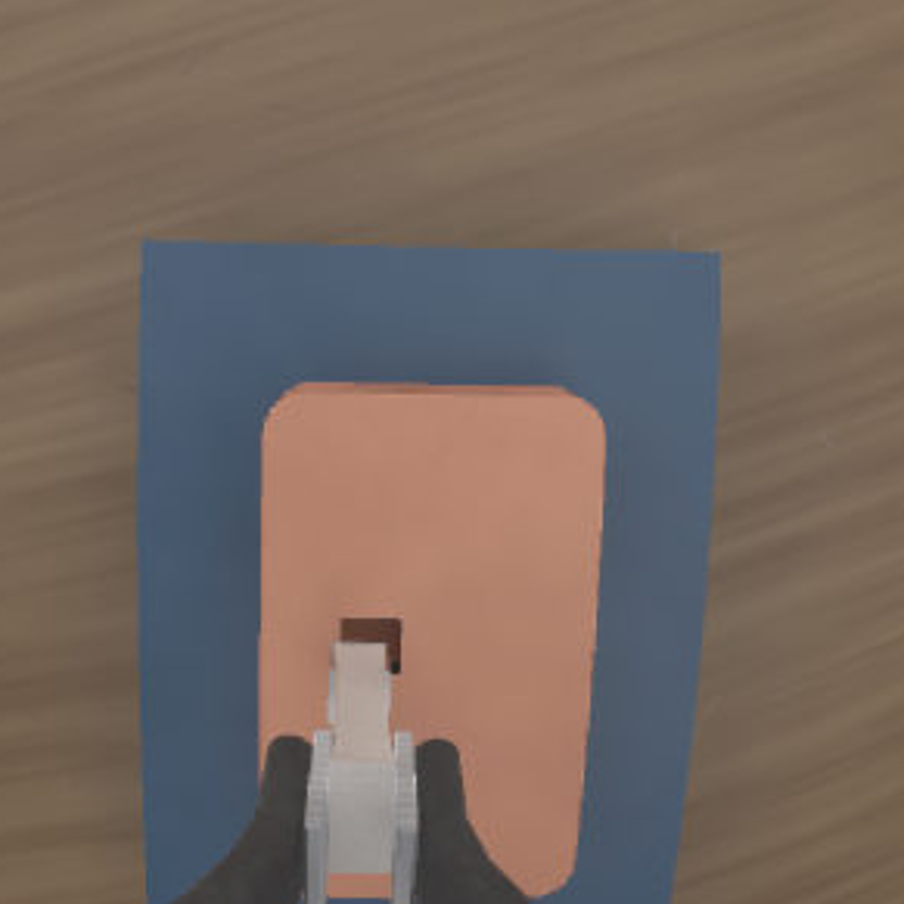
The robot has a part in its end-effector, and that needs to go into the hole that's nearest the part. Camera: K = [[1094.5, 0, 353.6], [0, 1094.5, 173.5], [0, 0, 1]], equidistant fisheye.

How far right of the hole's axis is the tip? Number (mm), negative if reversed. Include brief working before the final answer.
Tip at (358, 667), hole at (370, 646)
Gap along the axis ≈ 2.2 mm
Pushed straight in, it lands at (358, 662)
Its miss has a component of 11.2 px left
Scale that way ≈ 6.2 px/mm
Offset = 11.2 / 6.2 = 1.8 mm
Answer: -1.8
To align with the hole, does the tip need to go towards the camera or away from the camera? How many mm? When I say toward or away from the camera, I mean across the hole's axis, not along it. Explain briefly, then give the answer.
Tip at (358, 667), hole at (370, 646)
Gap along the axis ≈ 2.2 mm
Pushed straight in, it lands at (358, 662)
Its miss has a component of 16.3 px away from the camera
Scale that way ≈ 5.63 px/mm
Offset = 16.3 / 5.63 = 2.9 mm
Answer: towards, 2.9 mm
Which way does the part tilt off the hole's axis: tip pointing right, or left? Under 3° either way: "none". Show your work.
Tip at (358, 667)
50 mm back along its center line: (361, 809)
If it were straight, that would be at (351, 812)
The difference has a component of 9.7 px right
At about 8.57 px/mm, that's 9.7 / 8.57 = 1.1 mm
Its tail end leans asin(1.1 / 50) = 1° that way, so its tip points left
Answer: none
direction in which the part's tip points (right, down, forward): [0.00, 0.09, 1.00]
